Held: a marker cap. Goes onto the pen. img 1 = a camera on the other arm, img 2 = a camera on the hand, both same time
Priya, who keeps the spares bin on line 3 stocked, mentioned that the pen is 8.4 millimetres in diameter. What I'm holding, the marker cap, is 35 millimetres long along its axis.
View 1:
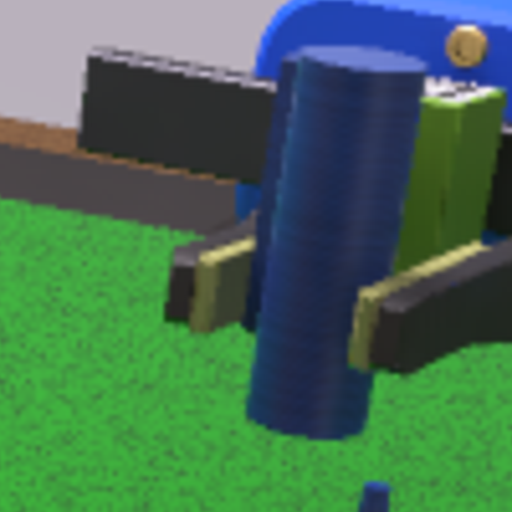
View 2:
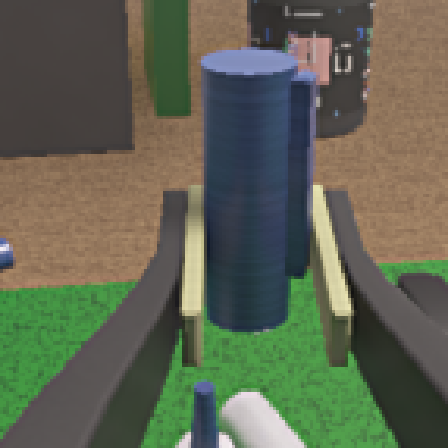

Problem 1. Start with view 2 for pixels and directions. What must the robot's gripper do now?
Shift the marker cap 6 mm left and 8 mm toward the camera. Then guide it straight on.
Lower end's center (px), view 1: [304, 421]
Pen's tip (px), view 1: [377, 485]
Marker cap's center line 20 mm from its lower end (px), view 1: [338, 215]
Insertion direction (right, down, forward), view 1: [-0.09, 0.92, 0.38]
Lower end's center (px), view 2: [247, 312]
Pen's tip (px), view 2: [204, 386]
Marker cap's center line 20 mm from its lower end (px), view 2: [248, 174]
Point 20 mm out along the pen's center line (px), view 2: [202, 252]
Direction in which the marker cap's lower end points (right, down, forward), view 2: [0.01, 0.90, 0.43]
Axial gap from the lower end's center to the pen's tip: 7 mm
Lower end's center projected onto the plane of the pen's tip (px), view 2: [246, 354]
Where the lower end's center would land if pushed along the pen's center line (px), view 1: [293, 488]
